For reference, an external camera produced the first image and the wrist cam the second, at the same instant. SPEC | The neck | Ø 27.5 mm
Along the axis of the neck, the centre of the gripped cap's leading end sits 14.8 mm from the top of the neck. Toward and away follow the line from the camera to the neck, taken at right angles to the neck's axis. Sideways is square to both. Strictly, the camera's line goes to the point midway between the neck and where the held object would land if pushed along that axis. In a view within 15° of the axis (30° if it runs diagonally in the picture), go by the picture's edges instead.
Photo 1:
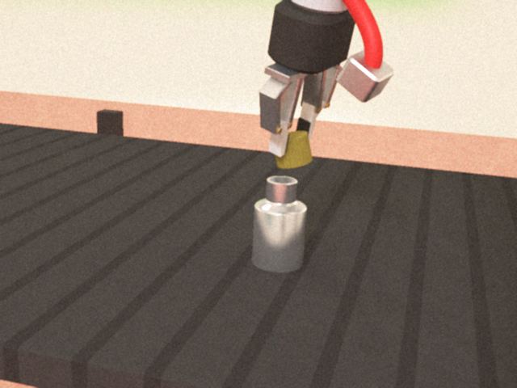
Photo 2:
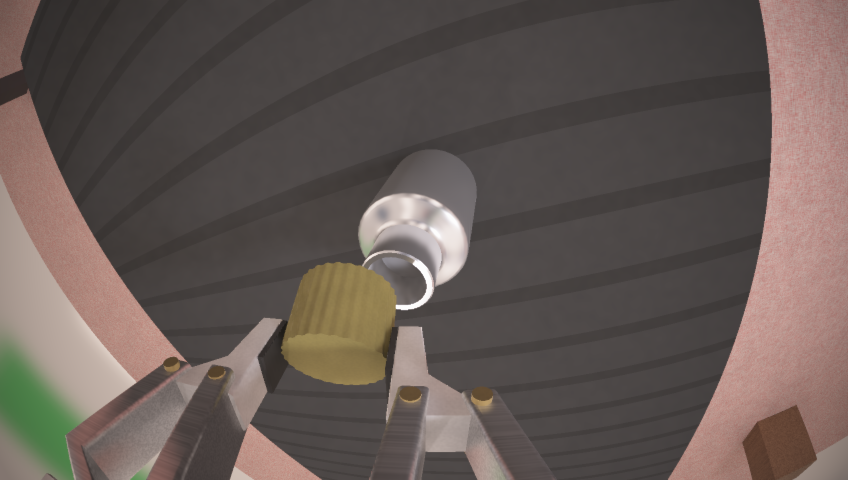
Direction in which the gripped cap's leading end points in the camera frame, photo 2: [0.02, -0.68, 0.73]
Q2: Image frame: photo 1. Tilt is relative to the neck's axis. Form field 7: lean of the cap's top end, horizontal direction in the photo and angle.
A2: Left, 13.8°
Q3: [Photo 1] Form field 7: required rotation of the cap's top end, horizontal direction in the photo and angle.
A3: Right, 13.8°
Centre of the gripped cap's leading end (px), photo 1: (294, 162)
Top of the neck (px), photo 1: (282, 179)
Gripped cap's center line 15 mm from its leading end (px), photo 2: (340, 334)
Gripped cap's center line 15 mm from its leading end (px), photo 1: (291, 146)
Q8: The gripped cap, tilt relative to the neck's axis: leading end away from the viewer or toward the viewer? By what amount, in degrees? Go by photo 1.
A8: 2.7 deg away
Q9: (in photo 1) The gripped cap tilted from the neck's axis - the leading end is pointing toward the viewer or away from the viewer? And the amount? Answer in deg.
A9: 2.7 deg away
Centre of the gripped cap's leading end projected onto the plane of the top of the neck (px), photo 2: (362, 268)
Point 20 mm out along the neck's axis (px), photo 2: (380, 322)
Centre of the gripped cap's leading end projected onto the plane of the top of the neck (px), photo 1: (293, 178)
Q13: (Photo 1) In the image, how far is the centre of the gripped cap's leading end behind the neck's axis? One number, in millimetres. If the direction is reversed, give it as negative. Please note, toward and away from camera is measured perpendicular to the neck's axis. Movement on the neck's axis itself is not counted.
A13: 8
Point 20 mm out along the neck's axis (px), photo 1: (283, 158)
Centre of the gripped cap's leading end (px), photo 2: (347, 295)
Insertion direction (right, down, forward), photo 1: [-0.04, 0.96, 0.29]
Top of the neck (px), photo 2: (396, 282)
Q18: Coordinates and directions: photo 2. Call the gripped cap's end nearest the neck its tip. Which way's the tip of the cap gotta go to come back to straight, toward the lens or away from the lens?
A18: Away
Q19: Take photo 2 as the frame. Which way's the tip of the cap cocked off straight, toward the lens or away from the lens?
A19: Toward
